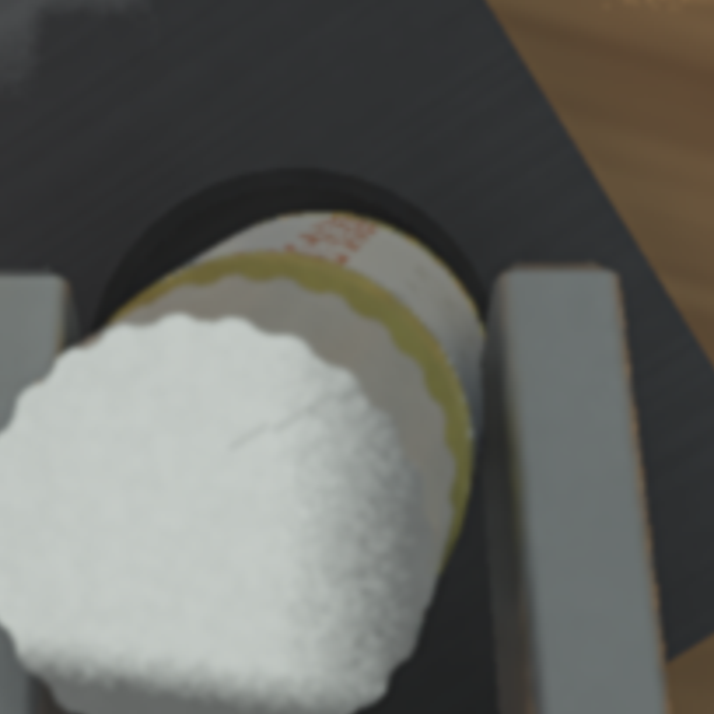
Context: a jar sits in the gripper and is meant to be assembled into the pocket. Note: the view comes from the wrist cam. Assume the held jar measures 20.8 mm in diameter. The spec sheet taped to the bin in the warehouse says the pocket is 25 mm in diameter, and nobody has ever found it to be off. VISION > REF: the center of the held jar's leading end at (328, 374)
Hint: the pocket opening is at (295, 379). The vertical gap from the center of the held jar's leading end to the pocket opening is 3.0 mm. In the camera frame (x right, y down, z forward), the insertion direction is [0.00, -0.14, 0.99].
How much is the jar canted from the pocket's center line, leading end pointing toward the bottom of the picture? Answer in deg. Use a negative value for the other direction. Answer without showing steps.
-5
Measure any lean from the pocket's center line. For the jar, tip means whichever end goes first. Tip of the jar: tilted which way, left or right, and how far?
10° to the right
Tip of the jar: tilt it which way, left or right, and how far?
10° to the left
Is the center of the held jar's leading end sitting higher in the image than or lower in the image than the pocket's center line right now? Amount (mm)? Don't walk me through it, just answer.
higher, 0.7 mm
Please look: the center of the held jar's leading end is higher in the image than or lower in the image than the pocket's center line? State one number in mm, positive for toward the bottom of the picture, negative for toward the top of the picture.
-0.7
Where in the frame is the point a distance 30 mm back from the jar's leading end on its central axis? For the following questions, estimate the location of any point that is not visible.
(238, 496)
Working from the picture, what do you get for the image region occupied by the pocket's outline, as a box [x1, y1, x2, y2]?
[103, 186, 485, 566]
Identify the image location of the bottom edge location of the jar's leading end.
(329, 501)
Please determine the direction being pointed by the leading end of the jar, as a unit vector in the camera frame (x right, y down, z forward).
[0.16, -0.23, 0.96]
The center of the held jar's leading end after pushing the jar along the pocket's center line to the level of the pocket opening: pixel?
(327, 369)
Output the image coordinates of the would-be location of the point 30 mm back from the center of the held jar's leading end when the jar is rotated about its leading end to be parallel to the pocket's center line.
(345, 443)
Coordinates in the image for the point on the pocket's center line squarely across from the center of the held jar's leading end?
(295, 385)
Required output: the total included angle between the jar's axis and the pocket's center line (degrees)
11 degrees
